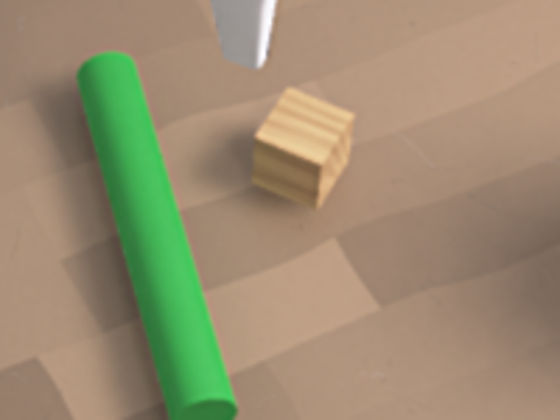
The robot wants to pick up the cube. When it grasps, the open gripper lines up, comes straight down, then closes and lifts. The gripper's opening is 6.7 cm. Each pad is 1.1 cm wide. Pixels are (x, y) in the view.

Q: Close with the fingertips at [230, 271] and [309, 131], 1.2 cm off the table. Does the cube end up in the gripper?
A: No
